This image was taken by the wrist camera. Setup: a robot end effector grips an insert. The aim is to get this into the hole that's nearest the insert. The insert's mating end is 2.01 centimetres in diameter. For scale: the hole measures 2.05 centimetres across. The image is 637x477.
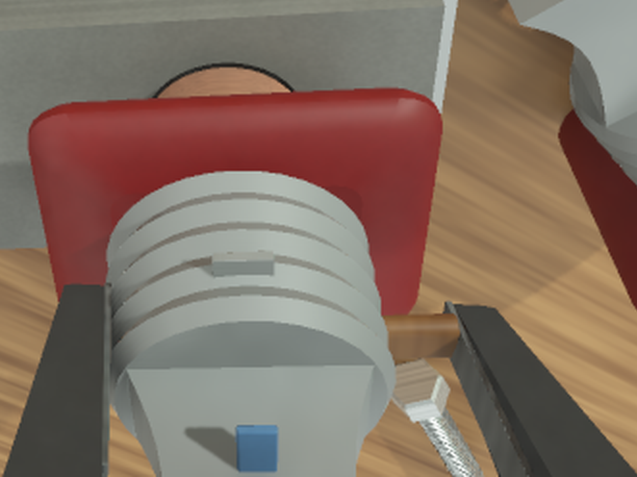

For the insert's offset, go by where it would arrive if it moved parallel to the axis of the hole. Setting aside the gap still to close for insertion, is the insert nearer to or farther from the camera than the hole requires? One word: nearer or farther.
nearer

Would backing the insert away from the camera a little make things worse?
No
